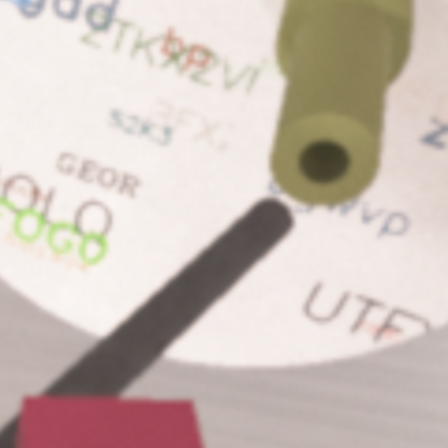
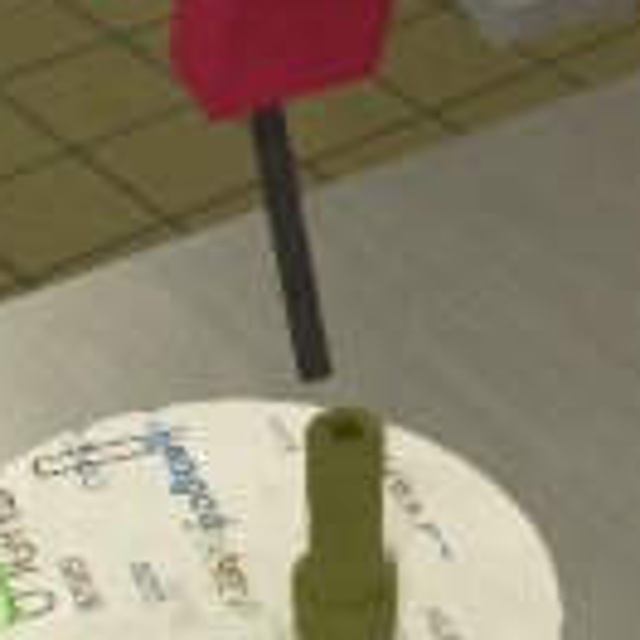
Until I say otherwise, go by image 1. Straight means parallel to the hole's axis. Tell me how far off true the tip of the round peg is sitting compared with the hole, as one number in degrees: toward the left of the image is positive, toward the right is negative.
-21.0°
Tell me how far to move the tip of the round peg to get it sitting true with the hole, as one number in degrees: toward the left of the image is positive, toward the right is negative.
21.0°
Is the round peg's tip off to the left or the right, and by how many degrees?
The right, 21.0°
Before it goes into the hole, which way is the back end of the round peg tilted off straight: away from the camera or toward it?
The back end is tilted 2.6° toward the camera.
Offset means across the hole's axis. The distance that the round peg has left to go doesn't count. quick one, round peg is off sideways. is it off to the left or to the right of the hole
to the left
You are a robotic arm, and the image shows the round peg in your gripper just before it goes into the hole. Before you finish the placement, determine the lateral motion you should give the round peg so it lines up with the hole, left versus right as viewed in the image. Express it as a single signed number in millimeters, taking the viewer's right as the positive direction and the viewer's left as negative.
+3.5 mm
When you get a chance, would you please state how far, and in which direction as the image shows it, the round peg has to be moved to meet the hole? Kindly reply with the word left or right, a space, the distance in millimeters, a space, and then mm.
right 3.5 mm
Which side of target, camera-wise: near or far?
Far.
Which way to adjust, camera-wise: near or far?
Near.
